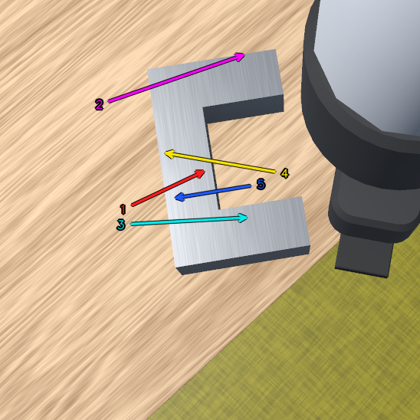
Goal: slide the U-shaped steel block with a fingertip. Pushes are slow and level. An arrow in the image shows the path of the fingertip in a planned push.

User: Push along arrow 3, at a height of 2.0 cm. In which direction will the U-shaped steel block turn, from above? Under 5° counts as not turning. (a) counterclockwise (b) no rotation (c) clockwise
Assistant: a
